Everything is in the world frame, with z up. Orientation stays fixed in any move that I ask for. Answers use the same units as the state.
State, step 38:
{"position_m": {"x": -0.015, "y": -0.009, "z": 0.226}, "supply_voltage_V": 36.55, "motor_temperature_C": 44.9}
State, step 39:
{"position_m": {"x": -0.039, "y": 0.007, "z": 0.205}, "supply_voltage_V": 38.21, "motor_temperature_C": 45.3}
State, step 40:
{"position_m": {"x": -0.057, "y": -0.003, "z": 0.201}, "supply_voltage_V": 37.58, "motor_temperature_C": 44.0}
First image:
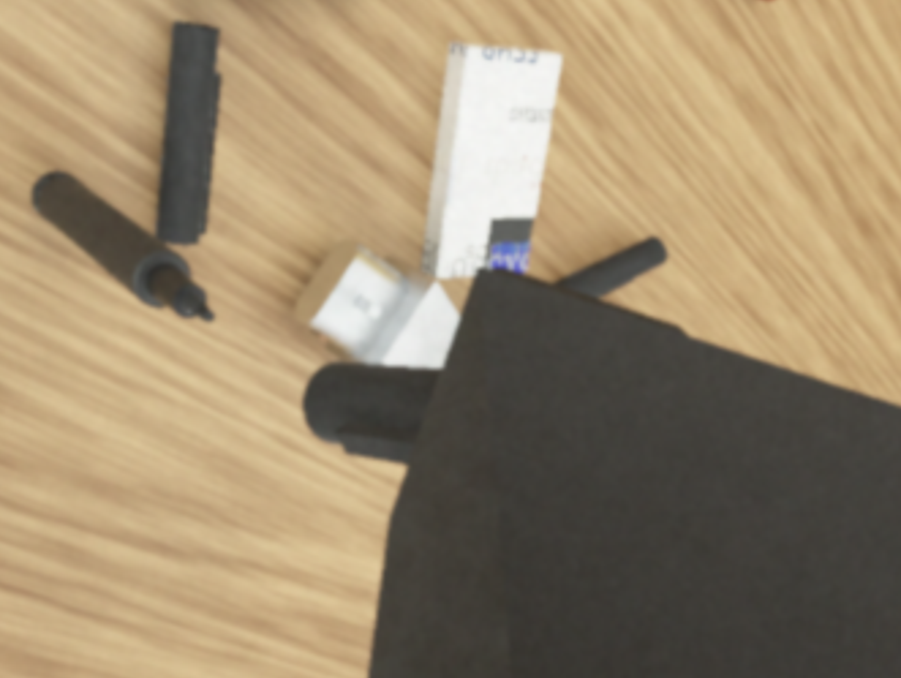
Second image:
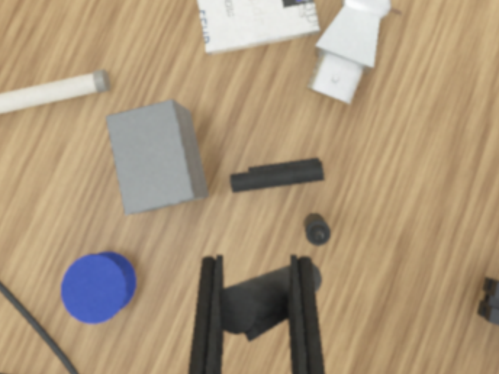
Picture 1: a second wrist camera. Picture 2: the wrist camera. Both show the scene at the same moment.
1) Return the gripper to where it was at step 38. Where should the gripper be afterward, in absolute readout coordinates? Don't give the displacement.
{"x": -0.015, "y": -0.009, "z": 0.226}
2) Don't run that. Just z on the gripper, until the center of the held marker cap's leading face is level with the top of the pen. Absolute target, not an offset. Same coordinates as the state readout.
{"x": -0.057, "y": -0.003, "z": 0.147}
